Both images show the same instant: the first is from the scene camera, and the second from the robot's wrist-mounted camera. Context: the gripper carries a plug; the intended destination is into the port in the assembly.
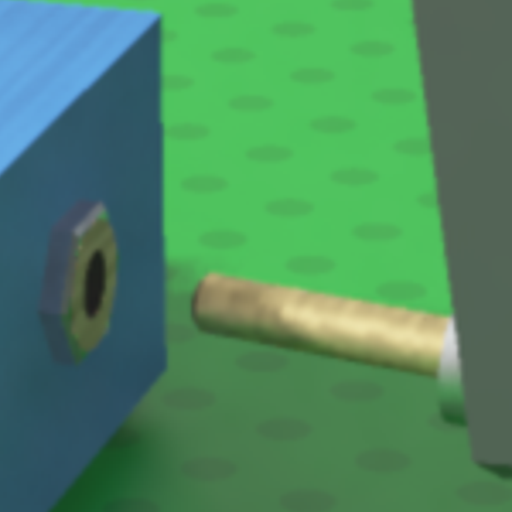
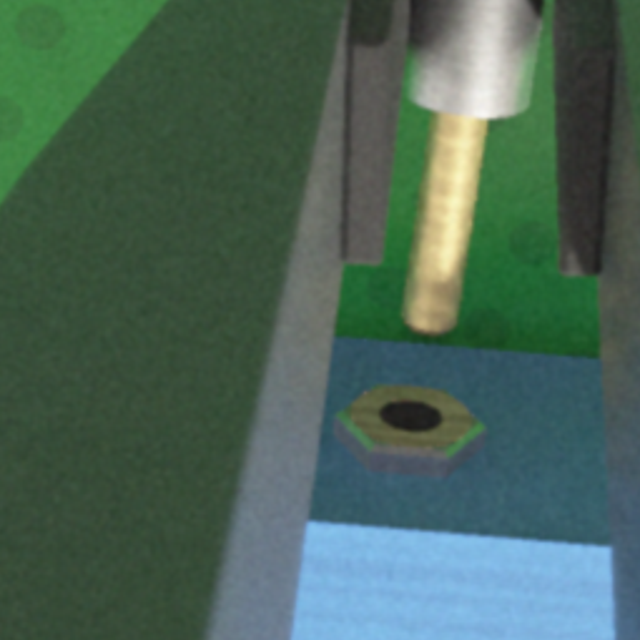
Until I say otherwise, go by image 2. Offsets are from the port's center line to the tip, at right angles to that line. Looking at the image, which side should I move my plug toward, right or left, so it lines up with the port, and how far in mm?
Left, 0.6 mm

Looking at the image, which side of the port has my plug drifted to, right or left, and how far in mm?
Right, 0.6 mm

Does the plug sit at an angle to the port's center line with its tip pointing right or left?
left

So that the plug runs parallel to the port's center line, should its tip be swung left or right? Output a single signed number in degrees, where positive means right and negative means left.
3

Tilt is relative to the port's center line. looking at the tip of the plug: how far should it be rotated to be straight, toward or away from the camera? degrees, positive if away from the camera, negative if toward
+3°
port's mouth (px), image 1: (94, 284)
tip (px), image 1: (198, 301)
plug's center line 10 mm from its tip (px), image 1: (343, 329)
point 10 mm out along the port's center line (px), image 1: (238, 302)
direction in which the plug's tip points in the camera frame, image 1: [-0.88, -0.16, 0.45]
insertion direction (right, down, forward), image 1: [-0.90, -0.09, 0.42]
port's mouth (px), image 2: (410, 416)
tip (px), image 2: (428, 326)
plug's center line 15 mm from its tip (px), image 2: (456, 133)
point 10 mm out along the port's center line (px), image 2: (422, 294)
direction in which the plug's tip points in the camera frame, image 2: [-0.13, 0.96, 0.26]
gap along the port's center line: 7.5 mm
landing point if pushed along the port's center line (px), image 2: (419, 417)
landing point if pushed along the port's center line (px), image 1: (90, 288)

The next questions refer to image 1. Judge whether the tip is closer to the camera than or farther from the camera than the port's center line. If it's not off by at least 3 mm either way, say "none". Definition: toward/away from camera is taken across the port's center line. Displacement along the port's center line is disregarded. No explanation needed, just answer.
none
